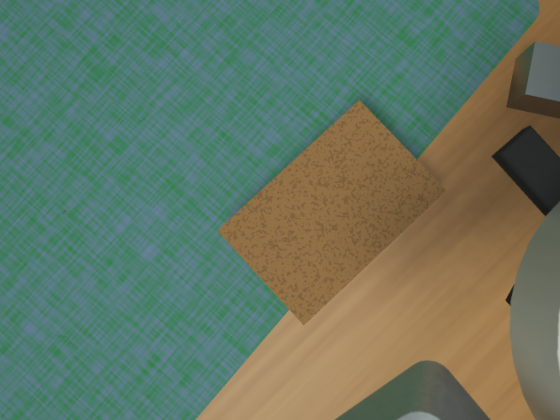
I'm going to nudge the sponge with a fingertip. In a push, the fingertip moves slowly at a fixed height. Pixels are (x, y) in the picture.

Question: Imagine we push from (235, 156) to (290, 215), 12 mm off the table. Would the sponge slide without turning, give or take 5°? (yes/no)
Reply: no
